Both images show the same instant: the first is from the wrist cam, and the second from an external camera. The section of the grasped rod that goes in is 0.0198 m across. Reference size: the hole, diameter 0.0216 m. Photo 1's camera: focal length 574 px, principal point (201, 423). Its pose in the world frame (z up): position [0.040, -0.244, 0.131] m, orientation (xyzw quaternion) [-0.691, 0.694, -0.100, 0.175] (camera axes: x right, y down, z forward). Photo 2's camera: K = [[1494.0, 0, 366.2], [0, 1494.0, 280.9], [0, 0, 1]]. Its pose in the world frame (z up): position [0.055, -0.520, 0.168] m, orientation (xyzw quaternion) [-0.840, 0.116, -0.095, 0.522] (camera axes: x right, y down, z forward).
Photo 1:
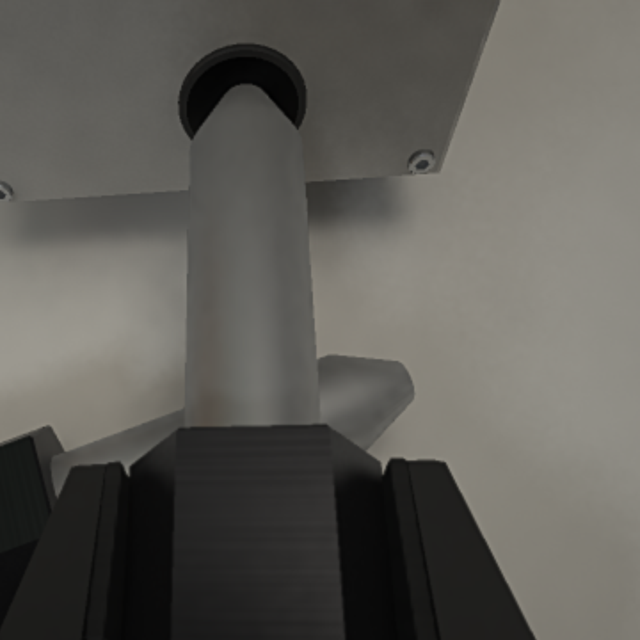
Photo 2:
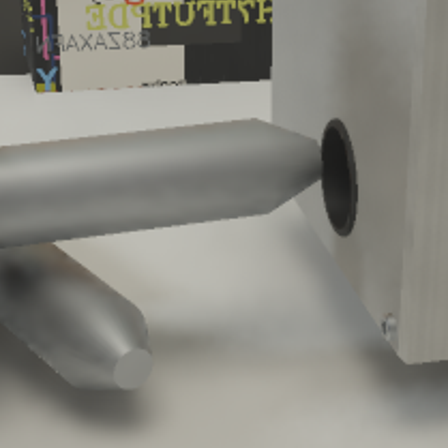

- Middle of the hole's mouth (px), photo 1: (242, 110)
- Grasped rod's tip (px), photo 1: (244, 104)
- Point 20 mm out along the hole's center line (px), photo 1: (243, 190)
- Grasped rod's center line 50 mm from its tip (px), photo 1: (250, 350)
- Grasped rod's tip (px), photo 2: (316, 159)
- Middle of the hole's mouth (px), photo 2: (335, 178)
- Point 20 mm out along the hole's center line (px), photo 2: (241, 185)
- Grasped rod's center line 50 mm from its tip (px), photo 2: (73, 188)
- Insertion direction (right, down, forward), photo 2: [0.95, -0.10, 0.28]
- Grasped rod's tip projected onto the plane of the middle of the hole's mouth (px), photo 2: (336, 158)
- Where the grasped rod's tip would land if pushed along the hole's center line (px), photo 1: (244, 88)

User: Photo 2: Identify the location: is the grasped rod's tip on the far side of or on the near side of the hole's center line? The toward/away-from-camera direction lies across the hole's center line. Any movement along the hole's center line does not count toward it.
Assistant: Near side

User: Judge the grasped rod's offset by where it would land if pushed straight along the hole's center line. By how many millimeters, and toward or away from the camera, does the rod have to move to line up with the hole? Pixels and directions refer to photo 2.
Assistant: 2 mm away from the camera.

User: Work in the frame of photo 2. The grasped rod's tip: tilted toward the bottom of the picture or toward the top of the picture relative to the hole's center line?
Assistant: Up

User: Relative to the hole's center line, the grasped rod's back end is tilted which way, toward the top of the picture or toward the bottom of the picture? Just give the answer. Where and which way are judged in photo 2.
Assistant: Down

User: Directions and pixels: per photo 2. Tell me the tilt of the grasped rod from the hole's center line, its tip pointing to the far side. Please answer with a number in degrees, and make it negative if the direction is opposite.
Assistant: -1

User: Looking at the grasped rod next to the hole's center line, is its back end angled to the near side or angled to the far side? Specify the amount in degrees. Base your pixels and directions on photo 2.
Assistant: Far side, 1 degree
